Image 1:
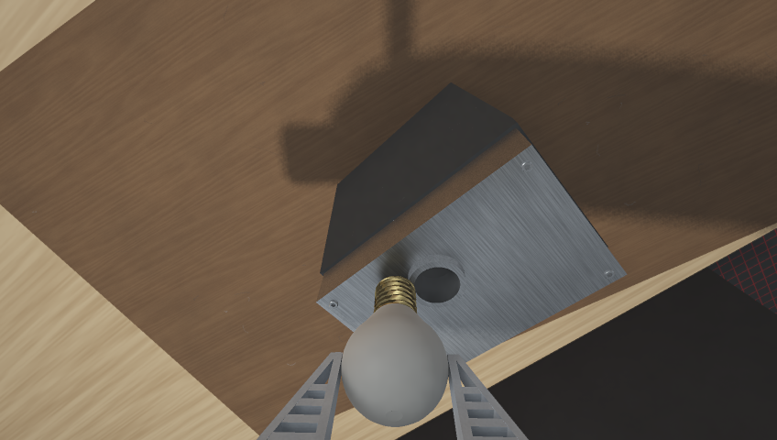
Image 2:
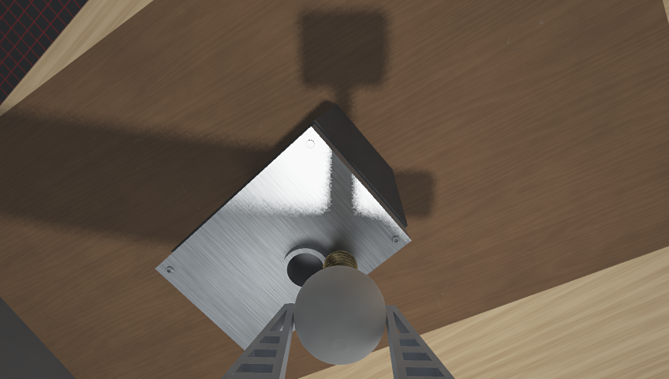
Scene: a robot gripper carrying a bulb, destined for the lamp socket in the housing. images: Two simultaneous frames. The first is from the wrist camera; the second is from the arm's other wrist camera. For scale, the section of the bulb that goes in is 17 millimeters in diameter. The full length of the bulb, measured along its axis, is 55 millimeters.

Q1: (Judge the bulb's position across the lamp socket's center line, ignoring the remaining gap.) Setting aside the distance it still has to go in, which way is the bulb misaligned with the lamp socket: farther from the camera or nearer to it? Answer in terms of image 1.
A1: Farther
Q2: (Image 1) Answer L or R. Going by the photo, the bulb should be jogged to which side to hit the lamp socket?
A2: R
